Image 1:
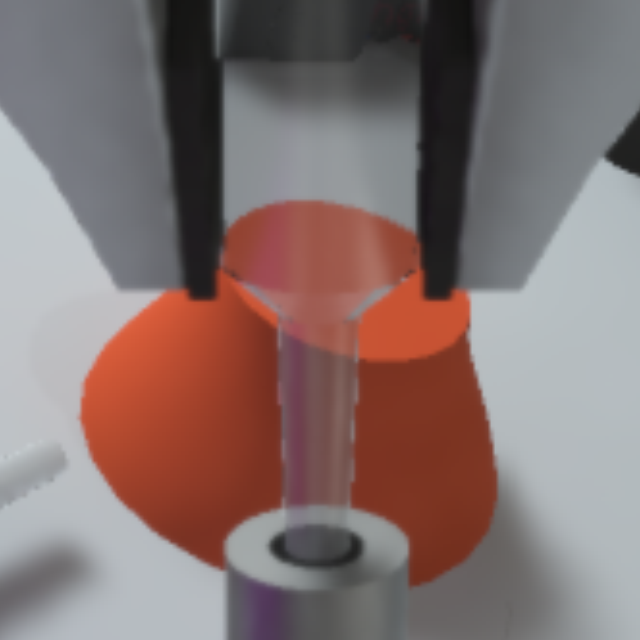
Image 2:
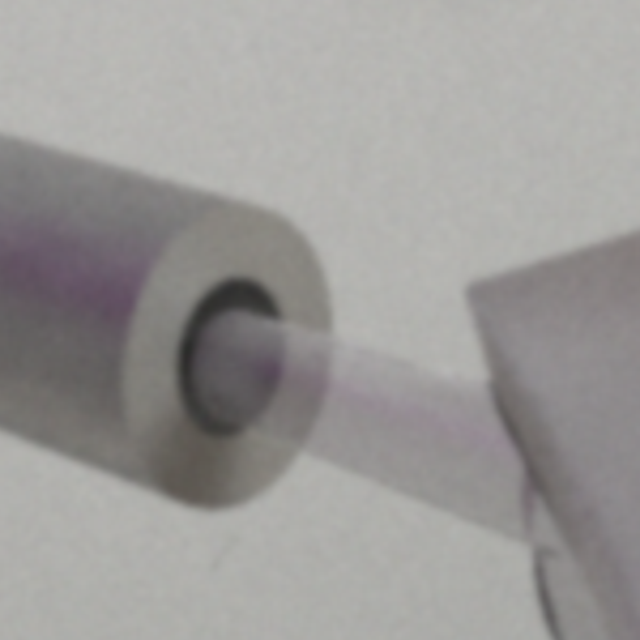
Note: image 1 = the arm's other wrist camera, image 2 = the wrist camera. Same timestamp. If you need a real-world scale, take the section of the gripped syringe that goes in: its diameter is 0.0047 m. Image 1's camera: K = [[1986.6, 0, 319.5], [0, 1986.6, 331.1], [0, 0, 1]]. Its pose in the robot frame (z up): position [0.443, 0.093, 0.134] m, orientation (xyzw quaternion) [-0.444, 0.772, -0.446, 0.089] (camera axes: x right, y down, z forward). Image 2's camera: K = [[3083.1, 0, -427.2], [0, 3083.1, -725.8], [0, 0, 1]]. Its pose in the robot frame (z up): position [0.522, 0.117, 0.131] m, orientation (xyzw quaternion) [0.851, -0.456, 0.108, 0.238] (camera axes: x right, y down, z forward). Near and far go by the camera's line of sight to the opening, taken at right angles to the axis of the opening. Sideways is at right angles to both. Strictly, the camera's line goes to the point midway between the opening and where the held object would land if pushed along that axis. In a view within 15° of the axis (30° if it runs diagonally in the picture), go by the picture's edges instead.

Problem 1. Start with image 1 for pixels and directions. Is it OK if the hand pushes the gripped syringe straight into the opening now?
Yes. It's lined up and straight, so slide it straight in.
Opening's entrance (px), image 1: [316, 546]
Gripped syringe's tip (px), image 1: [317, 546]
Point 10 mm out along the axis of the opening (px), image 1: [317, 390]
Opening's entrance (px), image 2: [231, 356]
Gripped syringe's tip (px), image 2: [228, 363]
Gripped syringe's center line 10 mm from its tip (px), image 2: [446, 440]
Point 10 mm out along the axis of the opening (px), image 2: [449, 430]
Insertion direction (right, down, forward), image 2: [-0.57, 0.04, 0.82]
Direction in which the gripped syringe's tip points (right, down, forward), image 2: [-0.57, 0.03, 0.82]
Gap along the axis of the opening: 0.0002 m
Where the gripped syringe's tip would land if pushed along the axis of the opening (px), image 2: [225, 362]
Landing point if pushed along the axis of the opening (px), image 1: [317, 549]
